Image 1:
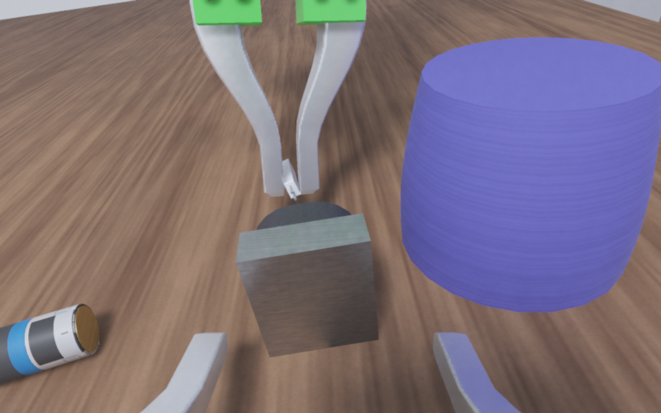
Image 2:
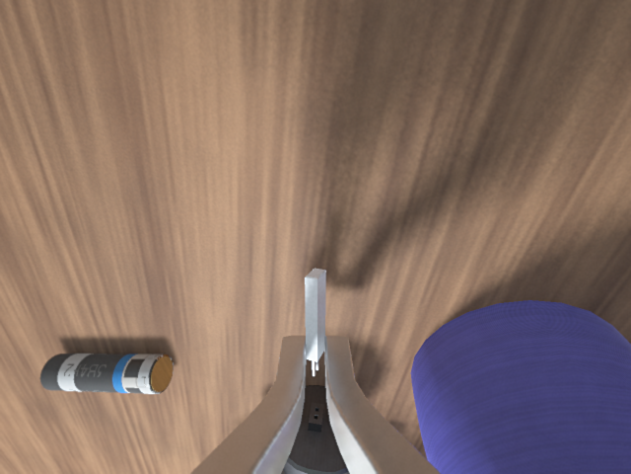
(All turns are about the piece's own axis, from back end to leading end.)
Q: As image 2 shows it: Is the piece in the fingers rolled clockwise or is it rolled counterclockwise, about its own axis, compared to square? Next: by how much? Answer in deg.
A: 22.4° clockwise

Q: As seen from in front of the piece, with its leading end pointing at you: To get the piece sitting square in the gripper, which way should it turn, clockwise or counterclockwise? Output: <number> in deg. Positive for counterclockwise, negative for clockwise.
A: -22.4

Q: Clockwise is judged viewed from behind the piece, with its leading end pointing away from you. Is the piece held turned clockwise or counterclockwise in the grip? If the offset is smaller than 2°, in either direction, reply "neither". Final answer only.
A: clockwise

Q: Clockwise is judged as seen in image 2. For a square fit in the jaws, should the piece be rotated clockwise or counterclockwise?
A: counterclockwise

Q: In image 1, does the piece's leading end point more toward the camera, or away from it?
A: toward
